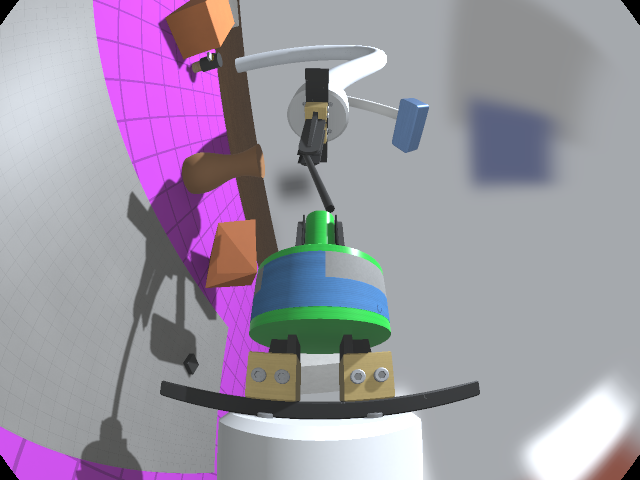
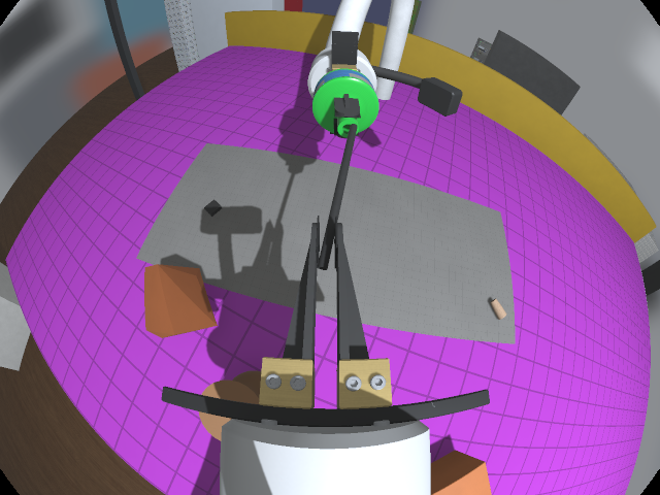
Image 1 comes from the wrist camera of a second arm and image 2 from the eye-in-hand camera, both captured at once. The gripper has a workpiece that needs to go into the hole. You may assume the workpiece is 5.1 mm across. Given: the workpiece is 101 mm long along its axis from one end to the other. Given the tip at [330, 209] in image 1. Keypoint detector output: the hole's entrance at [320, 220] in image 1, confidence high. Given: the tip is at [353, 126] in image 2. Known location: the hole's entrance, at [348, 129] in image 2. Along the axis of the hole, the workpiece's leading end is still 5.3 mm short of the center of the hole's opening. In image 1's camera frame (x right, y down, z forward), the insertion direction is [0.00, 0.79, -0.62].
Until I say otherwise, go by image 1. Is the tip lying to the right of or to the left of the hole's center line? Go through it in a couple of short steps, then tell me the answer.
Tip at [330, 209], hole at [320, 220]
Gap along the axis ≈ 5.3 mm
Pushed straight in, it lands at [330, 216]
Its miss has a component of 10.6 px to the right
Scale that way ≈ 1.89 px/mm
Offset = 10.6 / 1.89 = 5.6 mm
So: Right
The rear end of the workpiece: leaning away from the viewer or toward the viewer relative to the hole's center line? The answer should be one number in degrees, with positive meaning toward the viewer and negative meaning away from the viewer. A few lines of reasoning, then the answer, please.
Tip at [330, 209]
50 mm back along its center line: [313, 171]
If it were straight, that would be at [327, 158]
The difference has a component of 10.8 px away from the viewer
At about 1.17 px/mm, that's 10.8 / 1.17 = 9.2 mm
Its rear end leans asin(9.2 / 50) = 11° that way, so its tip points toward the viewer
So: -11
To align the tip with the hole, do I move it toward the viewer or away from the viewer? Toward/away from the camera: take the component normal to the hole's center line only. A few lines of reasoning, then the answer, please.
Image 1: tip at [330, 209], hole at [320, 220]
Image 2: tip at [353, 126], hole at [348, 129]
Let g be the gap along the axis, d the offset away from image 1's camera, and s the offset to the right in image 1
s ≈ 5.6 mm
In image 1 it looks 6.0 mm out along the axis: 0.73 g - 0.68 d + 0.02 s = 6.0
In image 2 it looks 4.0 mm across the axis (right is positive): -0.98 d + 0.18 s = 4.0
Solving: g = 5.2 mm, d = -3.1 mm
So: Away
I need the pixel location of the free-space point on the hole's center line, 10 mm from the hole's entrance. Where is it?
[320, 207]
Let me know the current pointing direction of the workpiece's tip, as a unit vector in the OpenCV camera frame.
[0.20, 0.64, -0.74]
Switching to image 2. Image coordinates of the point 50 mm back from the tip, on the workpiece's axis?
[341, 183]
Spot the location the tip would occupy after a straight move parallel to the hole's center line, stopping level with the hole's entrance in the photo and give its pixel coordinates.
[353, 122]
